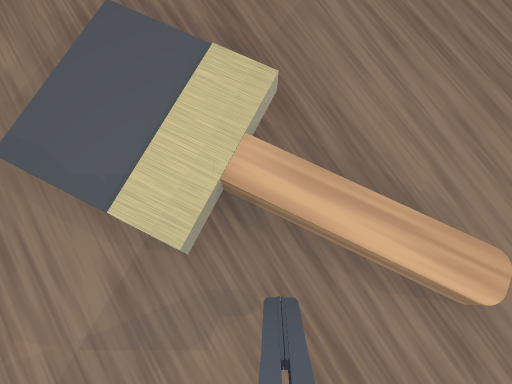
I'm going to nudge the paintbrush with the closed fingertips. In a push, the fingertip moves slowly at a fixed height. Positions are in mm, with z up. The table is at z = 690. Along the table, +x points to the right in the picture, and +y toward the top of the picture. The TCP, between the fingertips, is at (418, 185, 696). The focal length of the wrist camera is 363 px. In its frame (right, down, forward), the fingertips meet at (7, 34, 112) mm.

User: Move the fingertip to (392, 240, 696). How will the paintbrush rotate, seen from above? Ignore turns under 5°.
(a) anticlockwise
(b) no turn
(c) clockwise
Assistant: b

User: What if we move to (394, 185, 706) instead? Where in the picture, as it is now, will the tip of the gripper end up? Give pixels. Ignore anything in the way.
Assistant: (199, 300)

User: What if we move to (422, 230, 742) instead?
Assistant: (309, 92)

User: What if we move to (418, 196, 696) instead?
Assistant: (279, 265)

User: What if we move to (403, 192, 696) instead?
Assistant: (232, 277)
